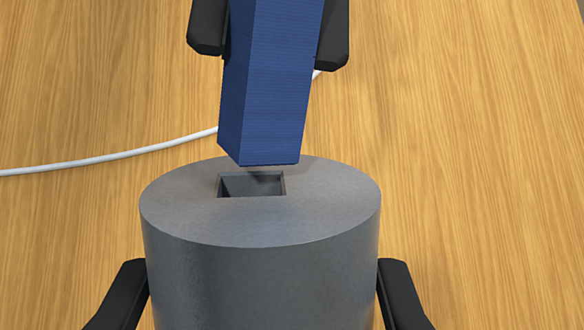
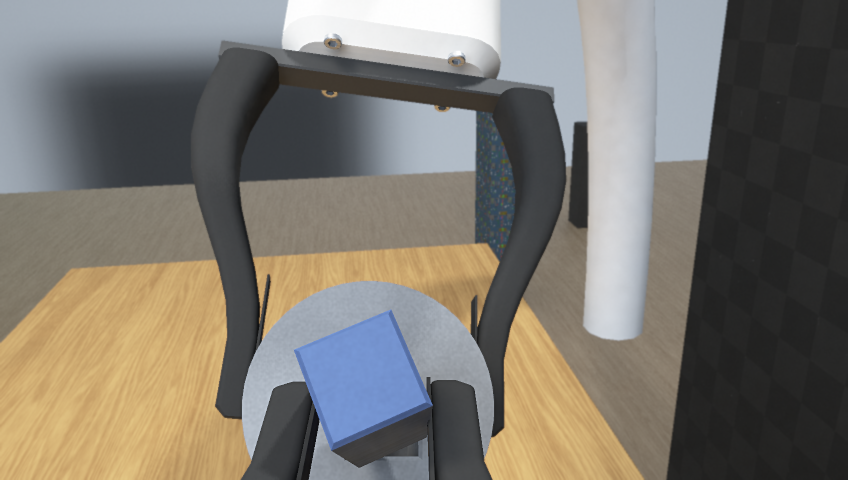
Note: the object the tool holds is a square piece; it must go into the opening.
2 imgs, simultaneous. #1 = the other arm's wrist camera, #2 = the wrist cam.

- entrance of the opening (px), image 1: x=250, y=183
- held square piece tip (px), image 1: x=256, y=155
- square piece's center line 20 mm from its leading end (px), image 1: x=267, y=62
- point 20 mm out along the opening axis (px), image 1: x=246, y=92
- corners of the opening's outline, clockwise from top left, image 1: x=220, y=173, x=280, y=171, x=283, y=194, x=215, y=196
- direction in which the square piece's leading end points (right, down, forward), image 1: [-0.14, 0.92, 0.35]
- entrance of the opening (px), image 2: x=384, y=420
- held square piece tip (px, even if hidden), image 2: x=379, y=418
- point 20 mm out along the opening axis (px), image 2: x=396, y=410
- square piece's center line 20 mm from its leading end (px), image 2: x=373, y=404
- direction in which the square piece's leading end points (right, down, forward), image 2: [-0.01, 0.35, 0.94]
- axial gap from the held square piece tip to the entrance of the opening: 6.3 mm
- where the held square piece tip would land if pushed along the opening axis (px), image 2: x=376, y=421
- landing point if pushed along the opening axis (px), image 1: x=257, y=182
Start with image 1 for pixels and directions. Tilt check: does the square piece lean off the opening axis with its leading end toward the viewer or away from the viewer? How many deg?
2° away
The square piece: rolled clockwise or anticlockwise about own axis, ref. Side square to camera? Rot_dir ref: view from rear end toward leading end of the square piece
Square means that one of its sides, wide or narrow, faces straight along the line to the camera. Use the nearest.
anticlockwise
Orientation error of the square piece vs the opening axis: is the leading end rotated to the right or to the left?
left
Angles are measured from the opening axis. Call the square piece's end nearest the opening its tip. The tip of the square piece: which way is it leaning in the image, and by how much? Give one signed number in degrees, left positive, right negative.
8°
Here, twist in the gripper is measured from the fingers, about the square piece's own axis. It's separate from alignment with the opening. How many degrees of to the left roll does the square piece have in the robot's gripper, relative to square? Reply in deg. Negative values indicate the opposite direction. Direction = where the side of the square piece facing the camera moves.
-23
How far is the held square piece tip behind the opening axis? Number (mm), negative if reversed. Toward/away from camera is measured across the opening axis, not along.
0.2
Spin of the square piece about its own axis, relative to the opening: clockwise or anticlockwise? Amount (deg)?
23° anticlockwise
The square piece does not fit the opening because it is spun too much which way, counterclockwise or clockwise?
counterclockwise
